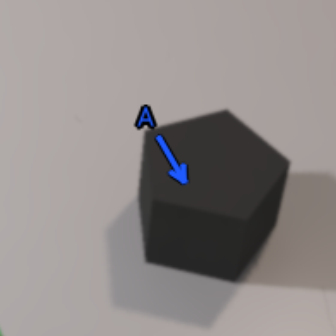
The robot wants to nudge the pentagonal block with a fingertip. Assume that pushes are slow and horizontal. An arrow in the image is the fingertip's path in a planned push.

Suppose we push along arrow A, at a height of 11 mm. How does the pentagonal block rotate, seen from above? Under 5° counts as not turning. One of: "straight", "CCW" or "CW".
straight
